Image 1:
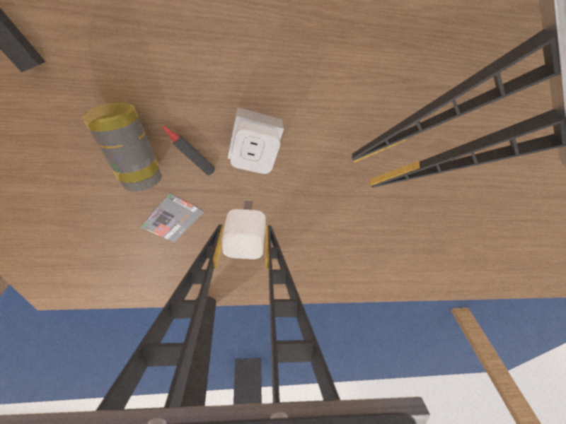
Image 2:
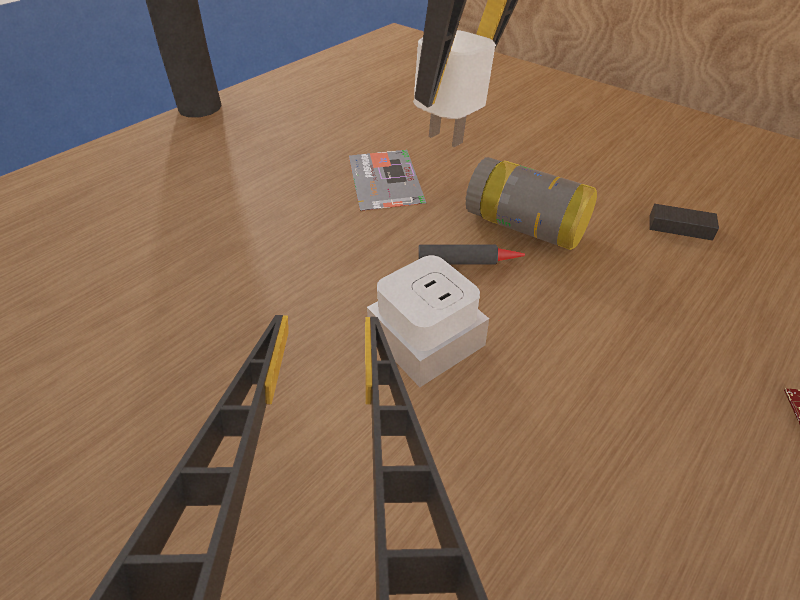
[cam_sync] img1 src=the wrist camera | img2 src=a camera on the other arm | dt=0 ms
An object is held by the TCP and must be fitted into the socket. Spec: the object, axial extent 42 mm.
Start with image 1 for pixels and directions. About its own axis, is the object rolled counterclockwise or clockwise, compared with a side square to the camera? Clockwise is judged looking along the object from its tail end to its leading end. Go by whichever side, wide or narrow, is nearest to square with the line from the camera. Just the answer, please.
counterclockwise

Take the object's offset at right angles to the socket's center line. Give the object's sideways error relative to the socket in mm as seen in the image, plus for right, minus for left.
-2.4 mm

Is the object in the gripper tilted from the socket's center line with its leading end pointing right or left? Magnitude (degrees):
right, 5°

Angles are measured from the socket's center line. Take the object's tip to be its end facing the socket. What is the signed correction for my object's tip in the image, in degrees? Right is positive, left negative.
-5°

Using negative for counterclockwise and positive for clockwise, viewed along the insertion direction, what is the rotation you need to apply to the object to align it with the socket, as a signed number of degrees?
+13°

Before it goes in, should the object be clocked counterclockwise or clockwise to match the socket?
clockwise

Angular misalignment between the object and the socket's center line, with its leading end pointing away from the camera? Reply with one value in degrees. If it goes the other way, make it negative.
1
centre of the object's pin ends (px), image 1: (249, 207)
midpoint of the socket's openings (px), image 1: (252, 149)
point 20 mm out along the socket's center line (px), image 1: (252, 159)
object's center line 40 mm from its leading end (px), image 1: (242, 245)
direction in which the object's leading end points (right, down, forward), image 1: [0.01, -0.66, 0.75]
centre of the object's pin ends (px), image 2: (445, 140)
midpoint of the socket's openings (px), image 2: (437, 290)
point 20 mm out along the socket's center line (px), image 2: (438, 263)
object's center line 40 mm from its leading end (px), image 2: (456, 44)
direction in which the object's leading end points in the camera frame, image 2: [-0.06, 0.76, 0.65]
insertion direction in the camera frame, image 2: [0.01, 0.72, 0.70]
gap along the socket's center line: 89.9 mm
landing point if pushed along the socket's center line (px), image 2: (438, 286)
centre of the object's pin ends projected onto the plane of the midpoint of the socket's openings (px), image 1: (250, 149)

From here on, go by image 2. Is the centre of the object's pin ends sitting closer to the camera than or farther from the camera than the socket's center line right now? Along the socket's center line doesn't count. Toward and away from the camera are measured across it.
farther

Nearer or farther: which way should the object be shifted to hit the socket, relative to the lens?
Nearer
